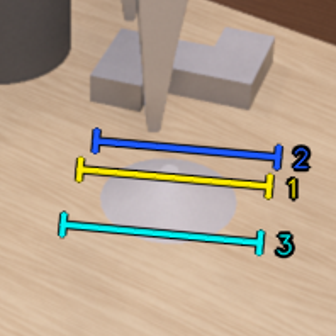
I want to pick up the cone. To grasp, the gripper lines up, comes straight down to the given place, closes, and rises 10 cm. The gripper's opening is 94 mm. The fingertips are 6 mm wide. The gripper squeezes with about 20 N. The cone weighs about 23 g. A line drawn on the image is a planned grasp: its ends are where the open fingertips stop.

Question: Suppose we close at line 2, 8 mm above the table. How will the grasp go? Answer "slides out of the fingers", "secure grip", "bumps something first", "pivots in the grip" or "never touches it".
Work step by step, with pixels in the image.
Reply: Open fingertips: [96, 140] and [277, 157]
Way in: clear.
Between the pads: nothing. They close 5 mm short of it.
Answer: never touches it
